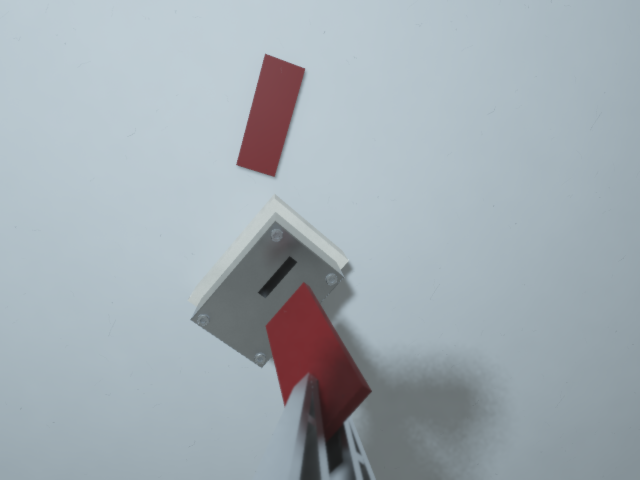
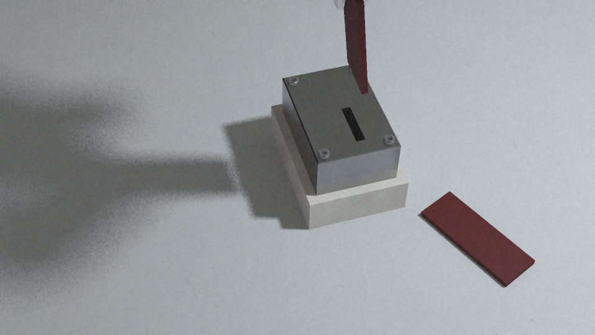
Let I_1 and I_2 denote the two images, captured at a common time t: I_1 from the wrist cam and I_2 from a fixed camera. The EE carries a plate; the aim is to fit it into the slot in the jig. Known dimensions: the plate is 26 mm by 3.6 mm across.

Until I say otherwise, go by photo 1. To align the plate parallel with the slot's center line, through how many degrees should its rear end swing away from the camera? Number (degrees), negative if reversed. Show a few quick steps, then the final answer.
Tip at (287, 305)
50 mm back along its center line: (315, 376)
If it were straight, that would be at (292, 375)
The difference has a component of 4.6 px away from the camera
At about 2.82 px/mm, that's 4.6 / 2.82 = 1.6 mm
Its rear end leans asin(1.6 / 50) = 2° that way, so its tip points toward the camera
Answer: -2
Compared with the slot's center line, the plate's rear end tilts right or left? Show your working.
Tip at (287, 305)
50 mm back along its center line: (315, 376)
If it were straight, that would be at (292, 375)
The difference has a component of 23.6 px right
At about 3.23 px/mm, that's 23.6 / 3.23 = 7.3 mm
Its rear end leans asin(7.3 / 50) = 8° that way, so its tip points left
Answer: right
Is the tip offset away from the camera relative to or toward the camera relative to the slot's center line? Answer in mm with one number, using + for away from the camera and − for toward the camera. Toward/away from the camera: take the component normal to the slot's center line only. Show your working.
Photo 1: tip at (287, 305), slot at (277, 277)
Photo 2: tip at (357, 77), slot at (353, 123)
Let g be the gap along the axis, d the offset away from photo 1's camera, and s the offset to the right in photo 1
s ≈ 4.5 mm
In photo 1 it looks 12.6 mm out along the axis: 0.35 g + 0.94 d - 0.03 s = 12.6
In photo 2 it looks 26.3 mm out along the axis: 0.69 g + 0.31 d - 0.65 s = 26.3
Solving: g = 43.6 mm, d = -2.7 mm
Answer: -2.7
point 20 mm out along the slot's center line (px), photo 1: (277, 291)
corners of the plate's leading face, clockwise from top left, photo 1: (303, 281), (309, 286), (271, 329), (265, 325)
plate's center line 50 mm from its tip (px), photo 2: (353, 13)
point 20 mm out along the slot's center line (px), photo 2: (355, 100)
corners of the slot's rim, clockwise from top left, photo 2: (341, 108), (350, 107), (365, 139), (356, 141)
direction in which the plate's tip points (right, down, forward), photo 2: [0.09, 0.56, 0.82]
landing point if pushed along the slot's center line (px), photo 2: (353, 130)
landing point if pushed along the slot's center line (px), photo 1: (285, 273)
